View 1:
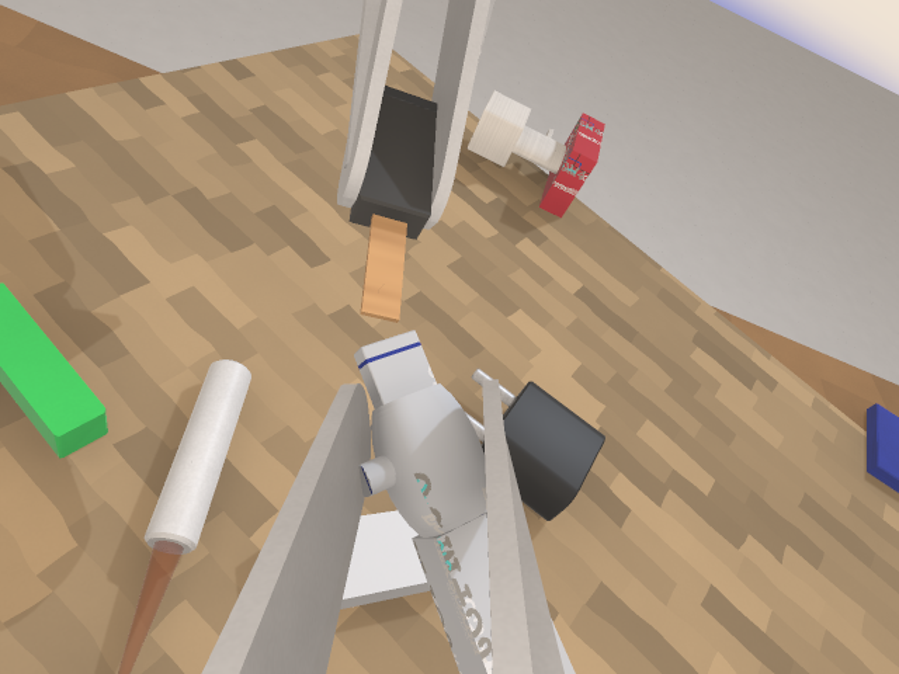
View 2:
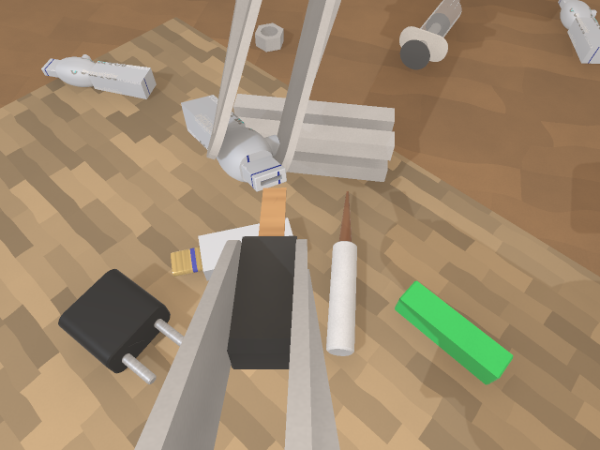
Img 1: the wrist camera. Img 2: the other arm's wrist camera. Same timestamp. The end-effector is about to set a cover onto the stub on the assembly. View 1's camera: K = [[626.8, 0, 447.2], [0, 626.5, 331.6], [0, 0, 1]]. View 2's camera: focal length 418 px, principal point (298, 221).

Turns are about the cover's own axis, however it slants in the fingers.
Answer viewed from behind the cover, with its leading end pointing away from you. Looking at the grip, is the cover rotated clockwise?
Yes

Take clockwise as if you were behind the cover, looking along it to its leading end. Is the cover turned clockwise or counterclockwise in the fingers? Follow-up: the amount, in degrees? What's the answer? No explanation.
Clockwise, 29°

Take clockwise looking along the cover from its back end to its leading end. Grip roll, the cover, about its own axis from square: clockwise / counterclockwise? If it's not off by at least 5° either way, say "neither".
Clockwise
